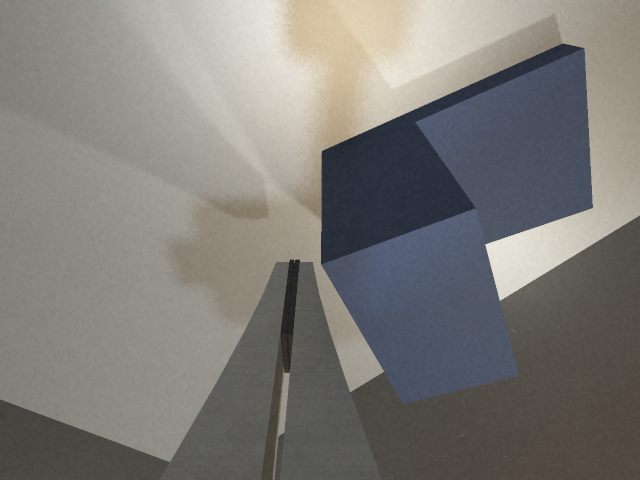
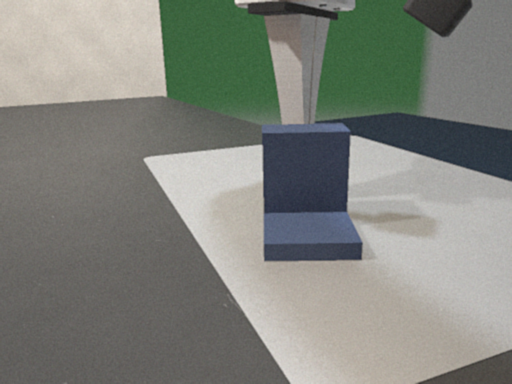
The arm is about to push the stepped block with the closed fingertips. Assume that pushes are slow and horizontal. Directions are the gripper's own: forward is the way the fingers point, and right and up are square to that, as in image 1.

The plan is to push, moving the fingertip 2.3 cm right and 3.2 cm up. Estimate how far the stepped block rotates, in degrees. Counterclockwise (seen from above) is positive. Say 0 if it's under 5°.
-29
